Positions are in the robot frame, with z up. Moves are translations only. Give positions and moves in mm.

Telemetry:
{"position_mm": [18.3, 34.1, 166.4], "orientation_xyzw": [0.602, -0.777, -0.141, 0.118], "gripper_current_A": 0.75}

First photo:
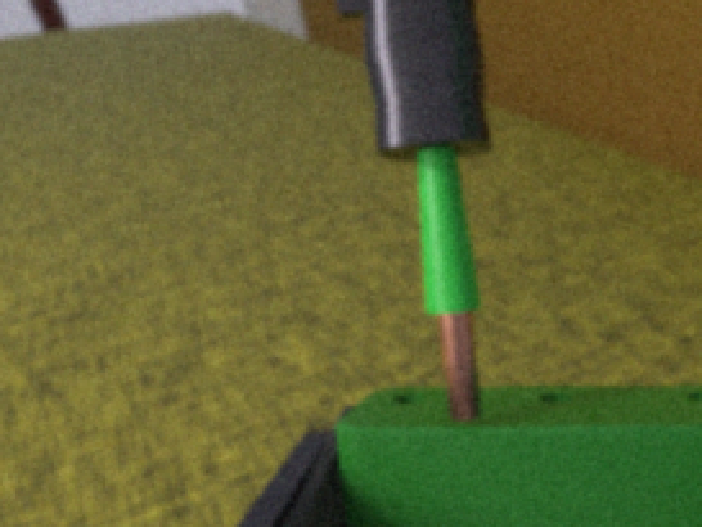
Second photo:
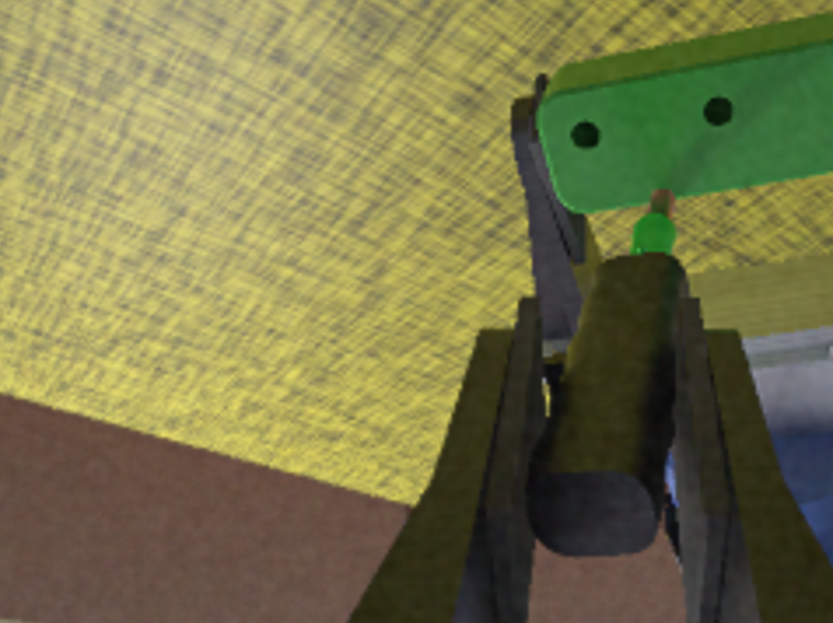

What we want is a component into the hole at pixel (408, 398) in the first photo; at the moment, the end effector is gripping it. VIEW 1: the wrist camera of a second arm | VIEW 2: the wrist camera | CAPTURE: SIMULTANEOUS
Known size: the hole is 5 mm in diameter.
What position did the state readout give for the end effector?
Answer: [18.3, 34.1, 166.4]

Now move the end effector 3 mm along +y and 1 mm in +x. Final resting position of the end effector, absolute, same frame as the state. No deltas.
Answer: [19.3, 37.1, 166.4]
